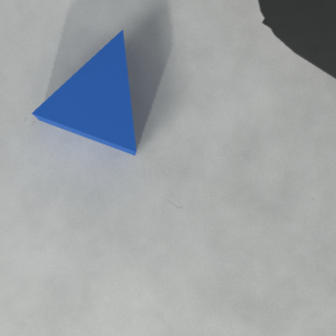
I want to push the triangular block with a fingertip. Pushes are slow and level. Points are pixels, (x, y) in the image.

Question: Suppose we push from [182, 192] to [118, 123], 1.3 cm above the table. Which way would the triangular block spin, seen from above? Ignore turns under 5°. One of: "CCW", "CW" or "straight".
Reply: CW
